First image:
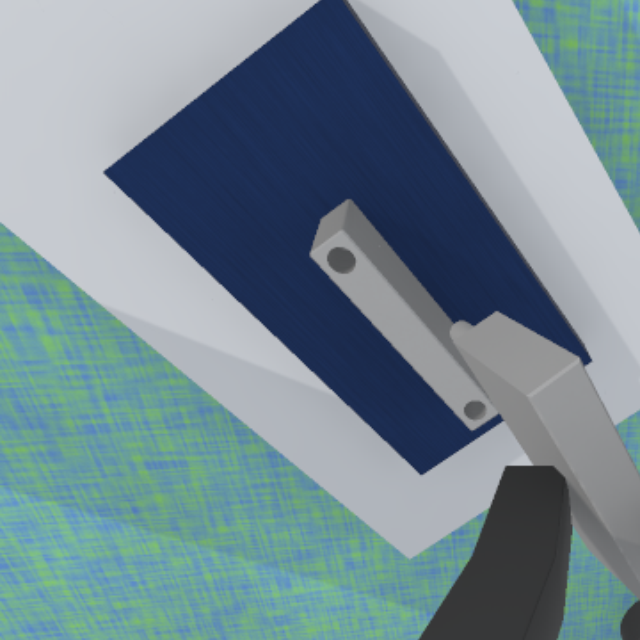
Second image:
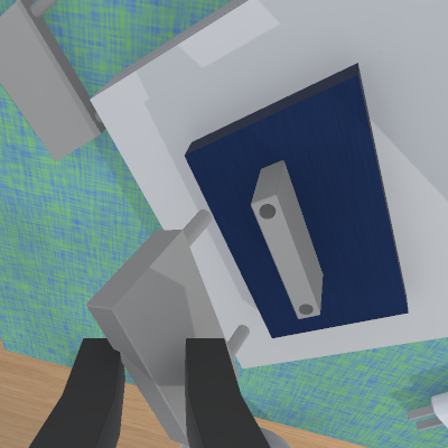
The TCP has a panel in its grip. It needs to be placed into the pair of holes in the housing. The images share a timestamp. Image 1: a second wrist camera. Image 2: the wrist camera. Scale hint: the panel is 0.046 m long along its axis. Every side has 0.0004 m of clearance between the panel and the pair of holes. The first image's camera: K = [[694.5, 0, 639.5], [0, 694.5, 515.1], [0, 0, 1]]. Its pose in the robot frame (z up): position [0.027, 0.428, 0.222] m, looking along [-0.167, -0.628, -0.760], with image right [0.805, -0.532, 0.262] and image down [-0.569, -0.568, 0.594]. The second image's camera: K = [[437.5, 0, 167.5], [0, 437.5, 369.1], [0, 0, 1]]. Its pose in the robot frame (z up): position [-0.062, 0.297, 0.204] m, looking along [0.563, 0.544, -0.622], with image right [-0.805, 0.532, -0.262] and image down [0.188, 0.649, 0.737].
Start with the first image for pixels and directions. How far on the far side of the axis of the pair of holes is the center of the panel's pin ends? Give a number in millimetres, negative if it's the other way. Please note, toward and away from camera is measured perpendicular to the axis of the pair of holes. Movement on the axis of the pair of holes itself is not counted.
8.4
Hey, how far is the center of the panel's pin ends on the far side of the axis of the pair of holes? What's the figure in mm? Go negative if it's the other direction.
8.4
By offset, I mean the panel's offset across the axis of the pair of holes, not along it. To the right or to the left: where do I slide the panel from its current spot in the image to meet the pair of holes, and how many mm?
To the left, 18.5 mm
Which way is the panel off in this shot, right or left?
It's off to the right.
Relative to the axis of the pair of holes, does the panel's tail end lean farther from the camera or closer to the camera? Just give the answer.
Closer
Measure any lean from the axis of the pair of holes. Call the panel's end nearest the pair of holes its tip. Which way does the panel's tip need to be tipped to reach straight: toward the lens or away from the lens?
Toward the lens, by 7.1°.
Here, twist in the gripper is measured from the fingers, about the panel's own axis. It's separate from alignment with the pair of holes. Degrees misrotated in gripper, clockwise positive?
-25.4°
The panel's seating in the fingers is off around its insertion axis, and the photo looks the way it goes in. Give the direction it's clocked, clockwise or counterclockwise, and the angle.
counterclockwise, 25.4°
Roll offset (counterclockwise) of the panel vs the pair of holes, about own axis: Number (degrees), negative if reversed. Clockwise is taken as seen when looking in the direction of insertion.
-7.2
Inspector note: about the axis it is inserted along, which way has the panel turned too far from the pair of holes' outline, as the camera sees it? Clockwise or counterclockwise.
clockwise
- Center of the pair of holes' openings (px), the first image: (414, 342)
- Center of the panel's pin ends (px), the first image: (515, 418)
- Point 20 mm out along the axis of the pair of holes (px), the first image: (416, 382)
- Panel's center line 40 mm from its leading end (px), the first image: (611, 497)
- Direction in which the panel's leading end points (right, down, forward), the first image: [-0.53, -0.43, 0.73]
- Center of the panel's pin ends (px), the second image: (227, 277)
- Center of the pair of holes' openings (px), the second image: (288, 264)
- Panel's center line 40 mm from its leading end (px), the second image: (158, 369)
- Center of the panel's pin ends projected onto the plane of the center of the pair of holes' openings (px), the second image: (239, 235)
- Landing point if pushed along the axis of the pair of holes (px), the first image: (502, 368)
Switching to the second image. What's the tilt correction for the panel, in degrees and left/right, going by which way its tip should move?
16.7° left
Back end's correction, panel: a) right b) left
a
